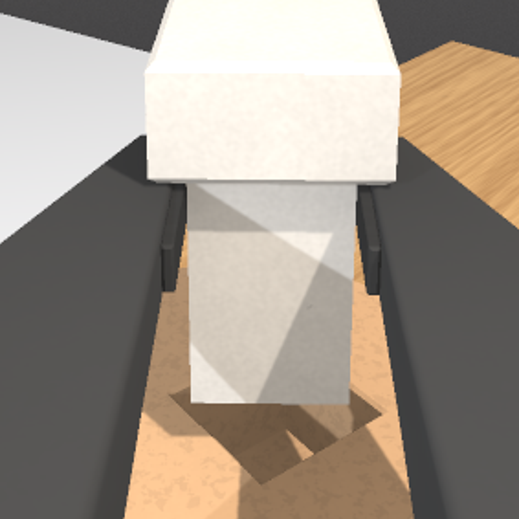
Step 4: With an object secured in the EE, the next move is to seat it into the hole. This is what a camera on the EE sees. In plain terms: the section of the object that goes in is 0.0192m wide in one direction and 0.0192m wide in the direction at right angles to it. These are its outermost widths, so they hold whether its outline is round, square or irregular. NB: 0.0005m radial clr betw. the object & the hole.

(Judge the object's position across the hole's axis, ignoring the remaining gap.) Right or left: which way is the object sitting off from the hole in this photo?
left
